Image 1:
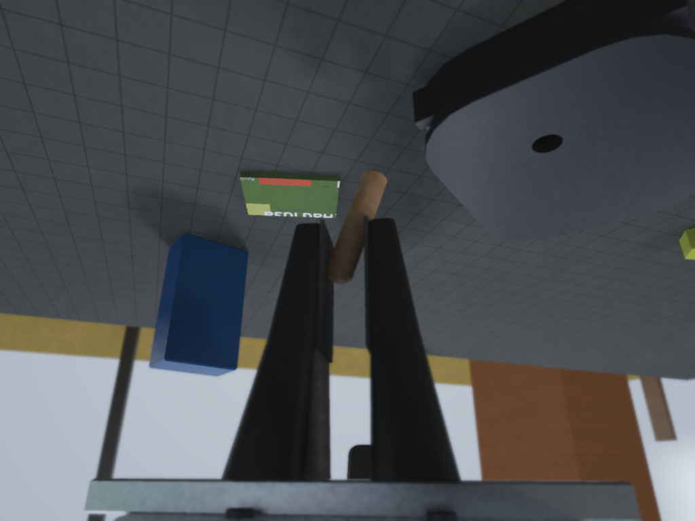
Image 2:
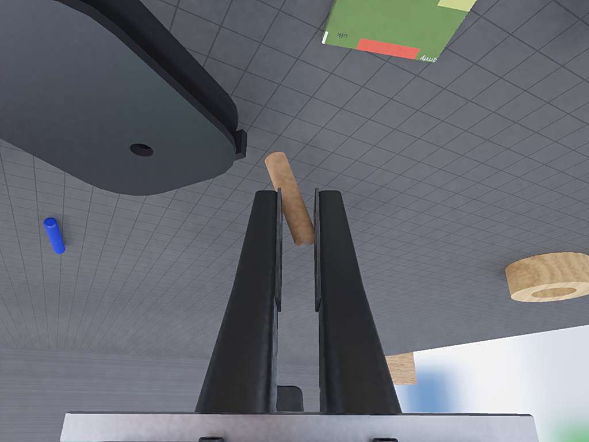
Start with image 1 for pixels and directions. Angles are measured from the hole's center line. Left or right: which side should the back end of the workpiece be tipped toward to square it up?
Right
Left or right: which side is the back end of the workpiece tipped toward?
Left
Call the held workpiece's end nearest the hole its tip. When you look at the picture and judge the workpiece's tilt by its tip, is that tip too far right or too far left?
The tip is too far right.
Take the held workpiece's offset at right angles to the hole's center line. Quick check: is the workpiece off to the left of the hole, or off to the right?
It's off to the left.
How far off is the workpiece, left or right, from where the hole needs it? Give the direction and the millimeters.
41.4 mm left
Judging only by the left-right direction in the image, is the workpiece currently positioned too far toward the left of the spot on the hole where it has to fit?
Yes
